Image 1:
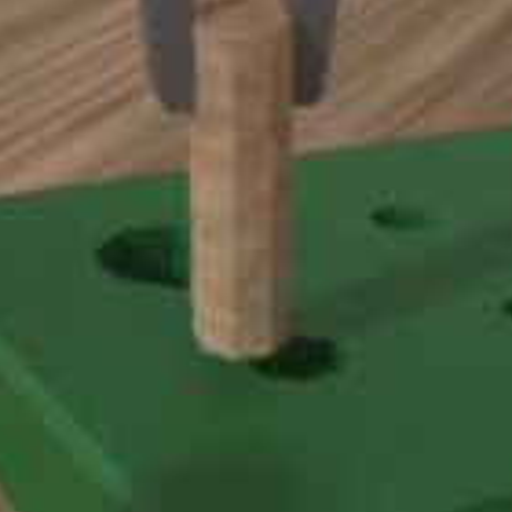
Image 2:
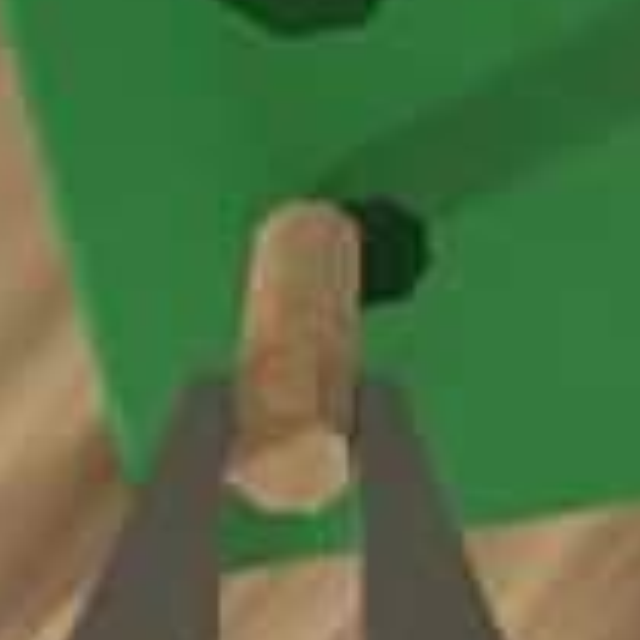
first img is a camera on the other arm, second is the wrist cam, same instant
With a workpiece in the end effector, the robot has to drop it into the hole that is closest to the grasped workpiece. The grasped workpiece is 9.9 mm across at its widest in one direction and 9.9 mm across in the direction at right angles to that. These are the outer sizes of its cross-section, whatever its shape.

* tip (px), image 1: (241, 336)
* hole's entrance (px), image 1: (297, 357)
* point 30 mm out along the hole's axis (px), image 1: (303, 102)
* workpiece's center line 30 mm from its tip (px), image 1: (240, 89)
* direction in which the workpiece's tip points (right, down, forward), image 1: [-0.08, 0.81, 0.58]
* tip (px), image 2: (309, 245)
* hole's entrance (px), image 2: (372, 252)
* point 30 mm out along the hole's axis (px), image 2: (380, 381)
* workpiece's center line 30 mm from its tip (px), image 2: (294, 410)
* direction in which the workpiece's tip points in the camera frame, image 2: [0.04, -0.55, 0.84]
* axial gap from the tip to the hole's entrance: 2.5 mm
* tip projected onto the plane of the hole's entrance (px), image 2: (309, 236)
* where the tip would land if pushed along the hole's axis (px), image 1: (241, 356)
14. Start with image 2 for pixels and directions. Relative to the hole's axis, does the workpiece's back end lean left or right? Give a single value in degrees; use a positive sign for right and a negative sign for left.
-2
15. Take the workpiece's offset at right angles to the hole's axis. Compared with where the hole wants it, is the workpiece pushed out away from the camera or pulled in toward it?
Pulled in
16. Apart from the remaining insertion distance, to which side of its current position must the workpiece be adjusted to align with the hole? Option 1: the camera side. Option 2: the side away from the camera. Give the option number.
2
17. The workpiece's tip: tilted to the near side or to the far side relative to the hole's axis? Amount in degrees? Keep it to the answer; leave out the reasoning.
near side, 6°
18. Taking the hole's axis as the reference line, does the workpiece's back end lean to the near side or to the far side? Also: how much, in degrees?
far side, 6°
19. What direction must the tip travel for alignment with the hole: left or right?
right
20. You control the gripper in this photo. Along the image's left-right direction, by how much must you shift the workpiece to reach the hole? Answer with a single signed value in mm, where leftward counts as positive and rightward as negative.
-6.1 mm
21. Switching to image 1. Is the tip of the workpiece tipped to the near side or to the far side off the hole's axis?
far side
